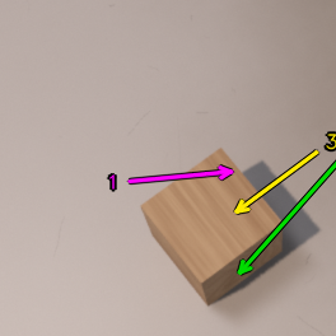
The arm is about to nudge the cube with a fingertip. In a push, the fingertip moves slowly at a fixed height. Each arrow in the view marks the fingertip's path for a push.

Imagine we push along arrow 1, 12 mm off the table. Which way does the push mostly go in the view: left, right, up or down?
right

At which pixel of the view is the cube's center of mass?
[214, 229]

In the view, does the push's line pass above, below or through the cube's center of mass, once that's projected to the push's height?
Above it

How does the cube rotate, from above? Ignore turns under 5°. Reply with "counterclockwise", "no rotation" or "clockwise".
clockwise
